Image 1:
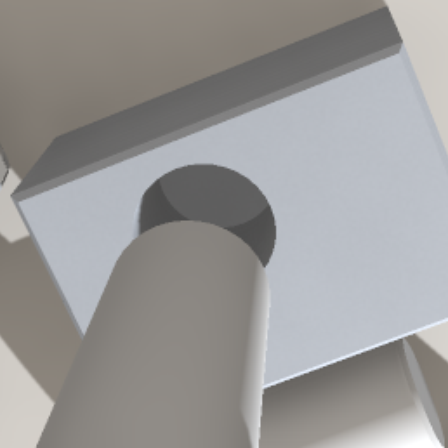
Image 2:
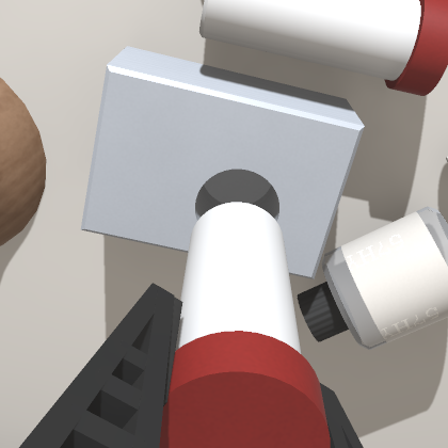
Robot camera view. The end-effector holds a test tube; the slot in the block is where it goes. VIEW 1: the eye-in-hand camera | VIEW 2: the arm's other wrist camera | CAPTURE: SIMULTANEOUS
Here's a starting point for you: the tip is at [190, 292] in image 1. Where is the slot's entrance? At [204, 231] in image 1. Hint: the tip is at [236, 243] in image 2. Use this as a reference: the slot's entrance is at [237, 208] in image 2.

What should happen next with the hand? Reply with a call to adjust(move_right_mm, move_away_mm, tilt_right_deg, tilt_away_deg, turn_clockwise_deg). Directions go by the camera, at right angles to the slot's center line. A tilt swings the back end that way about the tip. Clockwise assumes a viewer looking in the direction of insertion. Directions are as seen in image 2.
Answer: adjust(0.1, 0.1, 0, 0, 0)
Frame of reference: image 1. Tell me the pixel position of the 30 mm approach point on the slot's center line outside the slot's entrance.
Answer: [182, 323]
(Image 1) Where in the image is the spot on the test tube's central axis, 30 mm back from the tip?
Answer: [159, 417]
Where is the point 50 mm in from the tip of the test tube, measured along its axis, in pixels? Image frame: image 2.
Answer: [236, 379]
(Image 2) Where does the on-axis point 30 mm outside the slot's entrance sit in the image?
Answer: [237, 261]
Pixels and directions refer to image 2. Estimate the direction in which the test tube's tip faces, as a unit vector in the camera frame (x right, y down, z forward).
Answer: [0.00, -0.38, 0.92]
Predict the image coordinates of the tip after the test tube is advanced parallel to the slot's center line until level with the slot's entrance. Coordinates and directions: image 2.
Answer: [237, 208]
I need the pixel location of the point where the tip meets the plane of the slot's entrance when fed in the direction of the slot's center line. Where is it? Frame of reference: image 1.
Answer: [204, 232]
